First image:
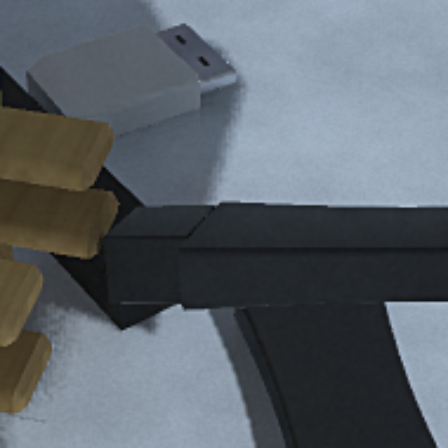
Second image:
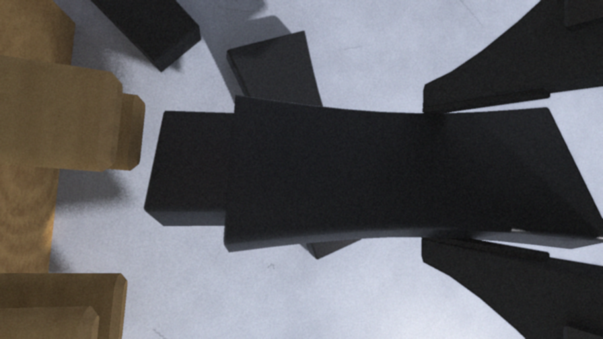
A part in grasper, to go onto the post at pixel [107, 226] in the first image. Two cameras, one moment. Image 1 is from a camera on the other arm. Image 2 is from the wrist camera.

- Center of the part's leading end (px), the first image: [123, 253]
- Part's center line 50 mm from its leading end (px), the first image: [427, 252]
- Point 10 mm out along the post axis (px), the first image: [164, 235]
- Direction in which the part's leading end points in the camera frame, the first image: [-0.97, -0.02, 0.25]
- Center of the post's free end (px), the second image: [141, 133]
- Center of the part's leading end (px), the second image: [163, 168]
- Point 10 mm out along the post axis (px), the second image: [193, 139]
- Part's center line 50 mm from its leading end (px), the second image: [401, 172]
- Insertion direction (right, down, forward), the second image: [-0.96, -0.09, -0.25]
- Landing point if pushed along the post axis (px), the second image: [137, 166]
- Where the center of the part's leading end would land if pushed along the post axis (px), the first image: [95, 248]
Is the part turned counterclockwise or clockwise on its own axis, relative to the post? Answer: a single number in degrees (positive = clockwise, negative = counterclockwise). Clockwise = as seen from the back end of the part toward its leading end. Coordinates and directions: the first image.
+25.1
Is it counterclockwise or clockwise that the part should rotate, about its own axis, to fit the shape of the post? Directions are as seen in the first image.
Counterclockwise
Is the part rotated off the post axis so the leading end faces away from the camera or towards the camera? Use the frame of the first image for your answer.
Away
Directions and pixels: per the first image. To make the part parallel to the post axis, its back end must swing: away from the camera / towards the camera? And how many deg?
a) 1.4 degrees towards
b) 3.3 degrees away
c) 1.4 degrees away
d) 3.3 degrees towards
b
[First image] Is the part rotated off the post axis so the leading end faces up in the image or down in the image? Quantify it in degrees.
Down, 9.6 degrees
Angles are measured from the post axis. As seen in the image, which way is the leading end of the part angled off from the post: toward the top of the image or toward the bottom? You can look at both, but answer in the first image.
bottom
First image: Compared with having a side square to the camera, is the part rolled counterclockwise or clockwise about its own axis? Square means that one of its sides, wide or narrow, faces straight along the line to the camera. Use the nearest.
Counterclockwise
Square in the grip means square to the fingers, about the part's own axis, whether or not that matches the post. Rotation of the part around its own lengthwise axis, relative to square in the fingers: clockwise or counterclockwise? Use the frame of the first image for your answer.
Clockwise
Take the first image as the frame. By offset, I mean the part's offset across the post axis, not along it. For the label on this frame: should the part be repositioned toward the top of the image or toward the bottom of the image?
Top
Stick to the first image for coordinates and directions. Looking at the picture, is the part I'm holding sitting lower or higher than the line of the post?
lower
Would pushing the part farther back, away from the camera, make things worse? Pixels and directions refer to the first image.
No
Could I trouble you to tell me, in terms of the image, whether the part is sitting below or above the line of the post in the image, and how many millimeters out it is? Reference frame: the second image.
Below, 6.5 mm
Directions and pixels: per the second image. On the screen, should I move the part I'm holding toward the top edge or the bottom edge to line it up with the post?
top
